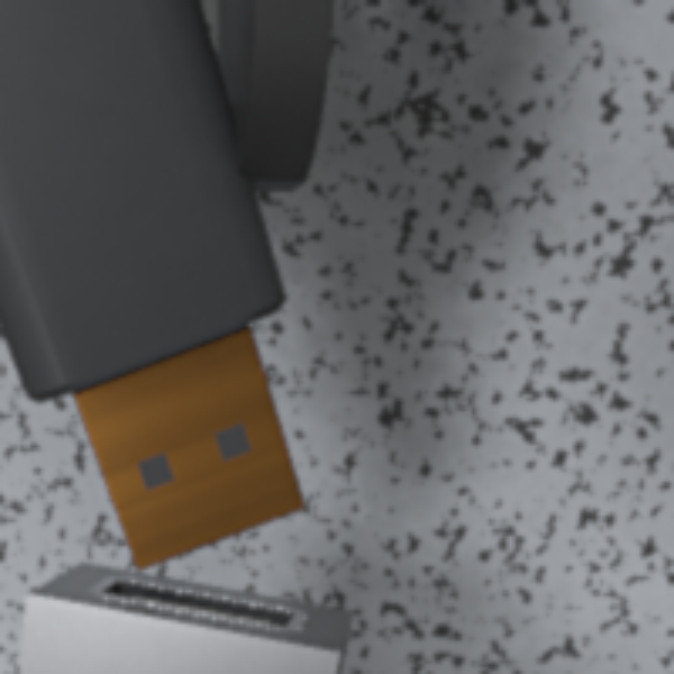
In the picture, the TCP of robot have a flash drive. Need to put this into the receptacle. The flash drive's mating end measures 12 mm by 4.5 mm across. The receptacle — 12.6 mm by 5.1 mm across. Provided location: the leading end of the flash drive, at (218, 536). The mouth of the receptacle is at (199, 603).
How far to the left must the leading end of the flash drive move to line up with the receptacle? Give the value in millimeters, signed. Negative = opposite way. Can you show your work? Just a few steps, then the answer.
Tip at (218, 536), receptacle at (199, 603)
Gap along the axis ≈ 4.2 mm
Pushed straight in, it lands at (209, 597)
Its miss has a component of 9.1 px to the right
Scale that way ≈ 14.63 px/mm
Offset = 9.1 / 14.63 = 0.6 mm
So: +0.6

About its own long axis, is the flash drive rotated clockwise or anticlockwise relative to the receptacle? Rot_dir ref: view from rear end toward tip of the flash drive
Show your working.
Across its tip, its midline runs from (135, 567) to (301, 505)
Matched to the receptacle, that would run from (137, 561) to (303, 509)
So it's rolled about 18° anticlockwise
So: anticlockwise

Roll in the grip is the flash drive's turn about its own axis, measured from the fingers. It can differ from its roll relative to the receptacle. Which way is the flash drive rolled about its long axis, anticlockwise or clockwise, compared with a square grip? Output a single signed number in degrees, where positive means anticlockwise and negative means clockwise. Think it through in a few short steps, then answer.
Across its tip, its midline runs from (135, 567) to (301, 505)
Square in the fingers, that would run from (135, 567) to (302, 505)
So it's rolled about 1° anticlockwise
So: +1

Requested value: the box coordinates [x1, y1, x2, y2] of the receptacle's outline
[99, 579, 295, 628]

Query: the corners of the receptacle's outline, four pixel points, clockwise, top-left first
(99, 593), (118, 579), (295, 612), (286, 628)

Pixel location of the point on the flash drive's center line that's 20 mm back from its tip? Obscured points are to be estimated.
(114, 226)
